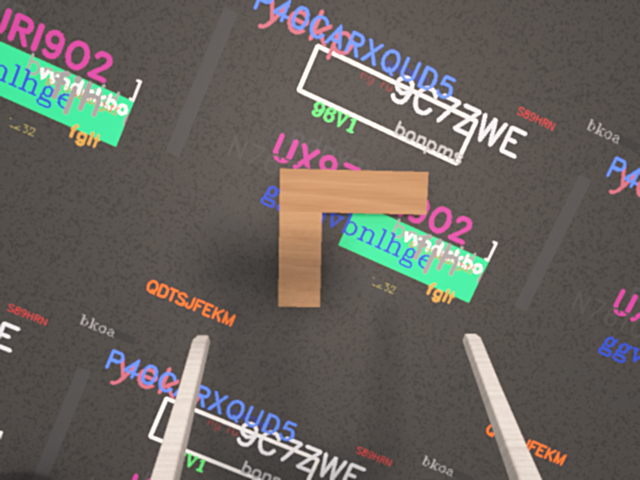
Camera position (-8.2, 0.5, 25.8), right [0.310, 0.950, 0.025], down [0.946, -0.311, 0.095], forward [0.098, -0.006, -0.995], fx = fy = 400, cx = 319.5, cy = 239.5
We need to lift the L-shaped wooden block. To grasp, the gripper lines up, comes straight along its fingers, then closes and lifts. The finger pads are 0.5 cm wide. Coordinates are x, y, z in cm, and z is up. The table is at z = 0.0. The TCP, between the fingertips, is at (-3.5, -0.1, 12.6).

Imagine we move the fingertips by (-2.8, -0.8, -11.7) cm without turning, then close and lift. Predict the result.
It's held firmly, and lifts cleanly.

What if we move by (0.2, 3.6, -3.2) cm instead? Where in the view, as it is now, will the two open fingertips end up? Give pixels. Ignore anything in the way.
(311, 290) and (517, 289)

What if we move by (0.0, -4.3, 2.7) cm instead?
(34, 422) and (353, 418)

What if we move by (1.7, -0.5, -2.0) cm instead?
(225, 365) and (445, 363)

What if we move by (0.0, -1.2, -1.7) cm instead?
(191, 333) and (417, 331)
